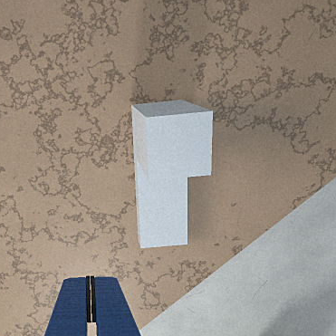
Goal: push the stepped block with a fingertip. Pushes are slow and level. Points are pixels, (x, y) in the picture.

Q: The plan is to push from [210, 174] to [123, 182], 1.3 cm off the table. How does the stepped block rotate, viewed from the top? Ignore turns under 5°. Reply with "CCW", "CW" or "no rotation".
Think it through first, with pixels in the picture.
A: In the picture, it goes mostly left.
The center of mass is at [164, 158]. Projected to the push's height, it's at [161, 153].
The push's line passes below the center of mass.
Pushing left, below the center of mass, turns it clockwise.
Answer: CW
